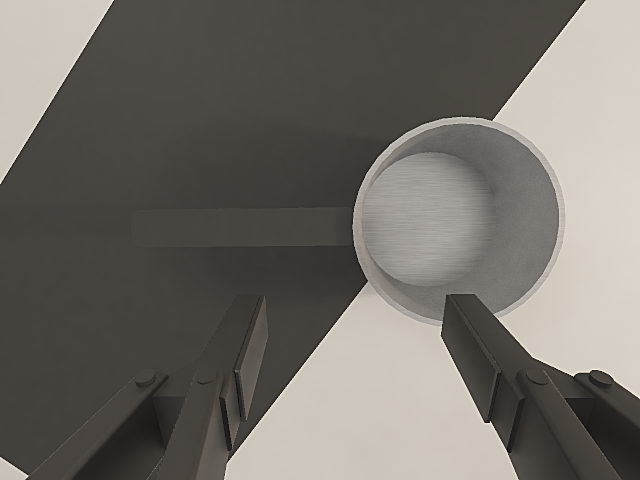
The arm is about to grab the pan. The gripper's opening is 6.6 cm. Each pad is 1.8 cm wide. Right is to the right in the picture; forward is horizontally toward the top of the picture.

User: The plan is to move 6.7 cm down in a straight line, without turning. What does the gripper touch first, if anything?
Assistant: Nothing
